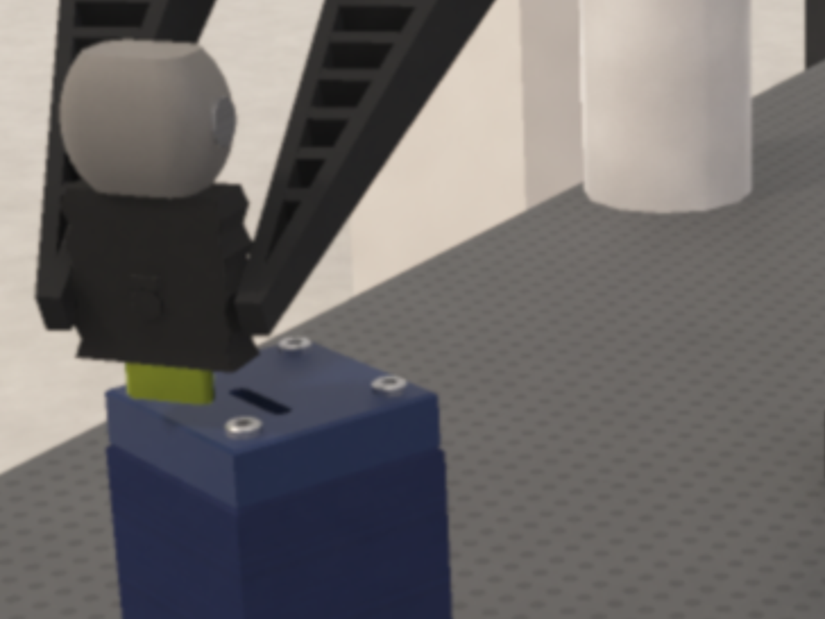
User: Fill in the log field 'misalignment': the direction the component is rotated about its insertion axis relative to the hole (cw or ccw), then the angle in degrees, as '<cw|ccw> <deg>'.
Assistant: ccw 32
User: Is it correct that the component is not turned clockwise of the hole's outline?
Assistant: Yes
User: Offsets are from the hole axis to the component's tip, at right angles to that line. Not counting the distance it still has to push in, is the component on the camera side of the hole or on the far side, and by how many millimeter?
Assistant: On the camera side, 8.8 mm.
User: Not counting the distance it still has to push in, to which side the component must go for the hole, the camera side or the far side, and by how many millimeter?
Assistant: To the far side, 8.8 mm.
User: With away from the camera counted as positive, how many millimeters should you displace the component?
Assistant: 8.8 mm
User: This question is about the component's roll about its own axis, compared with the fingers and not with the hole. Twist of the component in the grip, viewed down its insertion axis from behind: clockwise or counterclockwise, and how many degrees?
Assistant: Clockwise 10°
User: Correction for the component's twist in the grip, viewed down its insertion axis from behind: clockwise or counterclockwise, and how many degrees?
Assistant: Counterclockwise 10°
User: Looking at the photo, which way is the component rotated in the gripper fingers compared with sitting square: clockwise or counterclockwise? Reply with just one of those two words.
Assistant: clockwise
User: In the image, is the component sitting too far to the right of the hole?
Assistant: No
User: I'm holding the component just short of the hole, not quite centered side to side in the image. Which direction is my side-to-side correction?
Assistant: Rightward.
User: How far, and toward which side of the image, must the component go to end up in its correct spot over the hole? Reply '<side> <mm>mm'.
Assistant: right 13.4mm
